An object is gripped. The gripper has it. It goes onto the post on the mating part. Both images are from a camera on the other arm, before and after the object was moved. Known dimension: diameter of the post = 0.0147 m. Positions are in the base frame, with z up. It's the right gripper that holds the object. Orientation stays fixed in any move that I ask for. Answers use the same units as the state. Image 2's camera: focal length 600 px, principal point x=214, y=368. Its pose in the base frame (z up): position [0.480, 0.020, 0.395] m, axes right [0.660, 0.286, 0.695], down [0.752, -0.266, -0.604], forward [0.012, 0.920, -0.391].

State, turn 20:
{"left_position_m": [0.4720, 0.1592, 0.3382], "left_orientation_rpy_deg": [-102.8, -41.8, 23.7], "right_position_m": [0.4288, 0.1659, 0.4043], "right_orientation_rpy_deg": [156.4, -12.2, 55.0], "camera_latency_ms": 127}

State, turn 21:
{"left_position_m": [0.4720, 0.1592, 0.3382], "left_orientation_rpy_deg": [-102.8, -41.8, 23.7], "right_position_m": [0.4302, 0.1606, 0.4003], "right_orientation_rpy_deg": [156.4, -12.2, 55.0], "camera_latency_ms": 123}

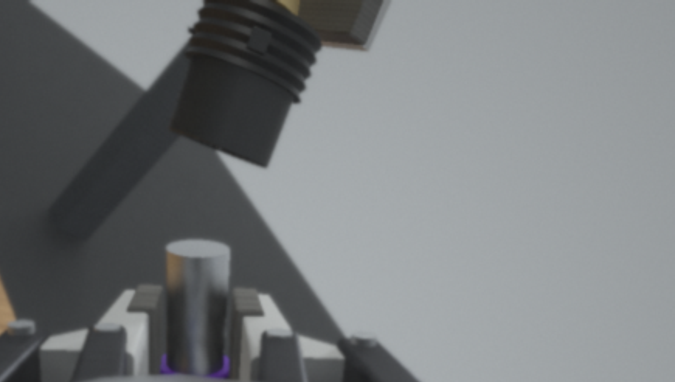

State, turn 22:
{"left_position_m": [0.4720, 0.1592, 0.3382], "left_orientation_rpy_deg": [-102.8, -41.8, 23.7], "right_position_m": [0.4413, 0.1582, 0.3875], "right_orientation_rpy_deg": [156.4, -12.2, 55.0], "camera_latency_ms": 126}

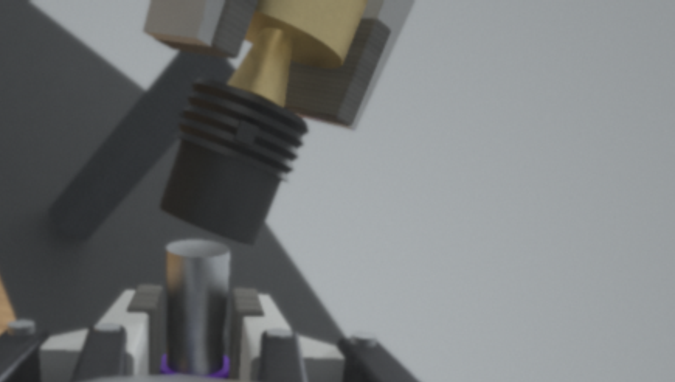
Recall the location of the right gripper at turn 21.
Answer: [0.4302, 0.1606, 0.4003]
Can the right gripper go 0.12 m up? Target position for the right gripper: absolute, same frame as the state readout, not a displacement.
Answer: [0.4413, 0.1582, 0.5075]
